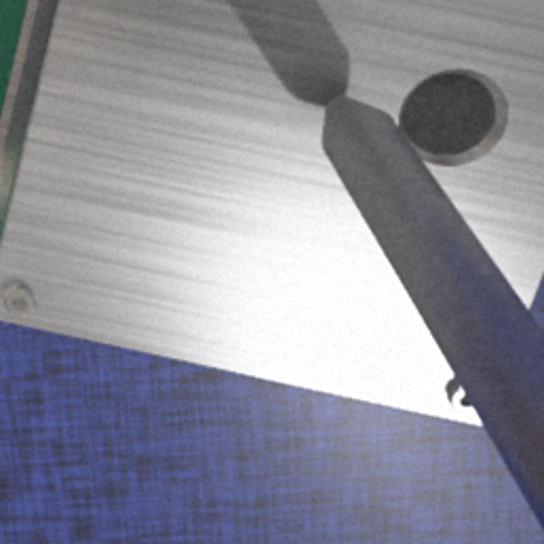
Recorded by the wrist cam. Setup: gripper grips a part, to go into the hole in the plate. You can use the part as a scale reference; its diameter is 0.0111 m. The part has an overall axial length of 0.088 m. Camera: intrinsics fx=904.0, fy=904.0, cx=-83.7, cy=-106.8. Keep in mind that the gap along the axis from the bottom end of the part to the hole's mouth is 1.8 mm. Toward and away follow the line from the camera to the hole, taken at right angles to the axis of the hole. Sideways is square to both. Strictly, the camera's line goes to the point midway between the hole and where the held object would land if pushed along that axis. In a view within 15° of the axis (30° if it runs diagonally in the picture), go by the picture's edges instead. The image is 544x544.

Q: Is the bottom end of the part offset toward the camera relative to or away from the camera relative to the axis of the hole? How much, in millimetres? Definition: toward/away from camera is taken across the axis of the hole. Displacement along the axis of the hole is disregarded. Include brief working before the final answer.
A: Leading end at (340, 107), hole at (453, 118)
Gap along the axis ≈ 1.8 mm
Pushed straight in, it lands at (335, 102)
Its miss has a component of 86.5 px toward the camera
Scale that way ≈ 5.9 px/mm
Offset = 86.5 / 5.9 = 14.7 mm
Final answer: toward, 14.7 mm

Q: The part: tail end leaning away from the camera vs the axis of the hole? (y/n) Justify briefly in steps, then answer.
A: If it were straight, the part would be seen about 32° from end-on
It's seen about 45° from end-on
Its tail end leans 45 - 32 = 13° away from the camera, so its leading end points toward the camera
Final answer: yes
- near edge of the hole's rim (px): (423, 88)
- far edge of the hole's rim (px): (482, 147)
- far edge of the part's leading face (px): (348, 115)
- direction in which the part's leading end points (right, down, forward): [0.00, -0.44, 0.90]
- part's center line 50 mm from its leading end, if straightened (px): (526, 320)
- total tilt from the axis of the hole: 14 degrees
